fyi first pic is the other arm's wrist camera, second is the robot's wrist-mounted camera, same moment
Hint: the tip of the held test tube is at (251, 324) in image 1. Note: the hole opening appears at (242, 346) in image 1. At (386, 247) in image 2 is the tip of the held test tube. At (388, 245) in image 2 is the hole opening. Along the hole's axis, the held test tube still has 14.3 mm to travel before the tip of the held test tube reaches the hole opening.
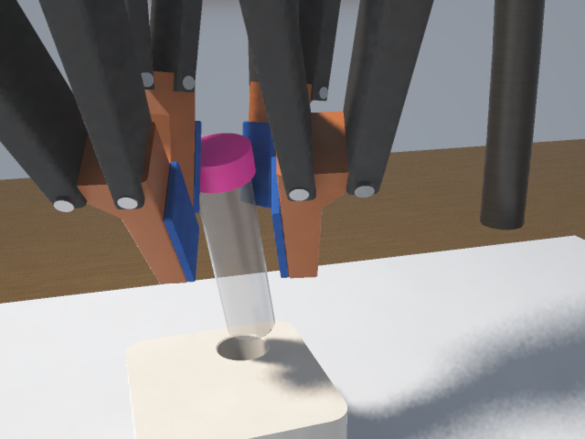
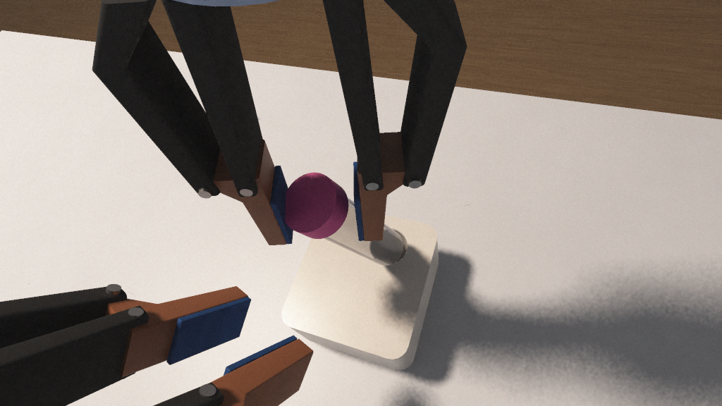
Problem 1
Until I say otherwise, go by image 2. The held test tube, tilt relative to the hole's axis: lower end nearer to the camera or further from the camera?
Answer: further
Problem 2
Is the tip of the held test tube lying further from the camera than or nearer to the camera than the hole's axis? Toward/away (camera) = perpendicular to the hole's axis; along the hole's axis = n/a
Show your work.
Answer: Image 2: lower end at (386, 247), hole at (388, 245)
Image 1: lower end at (251, 324), hole at (242, 346)
Let g be the gap along the axis, d the offset away from image 2's camera, and s the offset to the right in image 2
s ≈ -1.6 mm
In image 2 it looks -0.7 mm out along the axis: 0.42 g + 0.91 d + 0.01 s = -0.7
In image 1 it looks 9.5 mm out along the axis: 0.87 g + 0.34 d + 0.35 s = 9.5
Solving: g = 14.5 mm, d = -7.4 mm
So: nearer
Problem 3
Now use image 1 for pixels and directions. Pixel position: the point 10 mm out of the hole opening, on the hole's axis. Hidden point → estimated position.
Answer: (242, 327)
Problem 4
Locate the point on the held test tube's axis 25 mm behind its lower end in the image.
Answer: (242, 282)
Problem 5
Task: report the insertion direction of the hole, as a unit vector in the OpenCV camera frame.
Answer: [0.01, 0.95, 0.31]
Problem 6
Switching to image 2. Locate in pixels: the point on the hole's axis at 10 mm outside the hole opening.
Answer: (386, 239)
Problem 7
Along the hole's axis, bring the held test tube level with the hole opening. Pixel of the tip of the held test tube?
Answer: (389, 256)
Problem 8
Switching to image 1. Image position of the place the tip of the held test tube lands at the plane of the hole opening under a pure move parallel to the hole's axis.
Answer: (252, 352)
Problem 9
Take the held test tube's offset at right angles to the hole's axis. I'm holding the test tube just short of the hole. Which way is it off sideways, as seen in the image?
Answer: Right.
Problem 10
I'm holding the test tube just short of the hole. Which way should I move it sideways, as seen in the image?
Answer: Left.
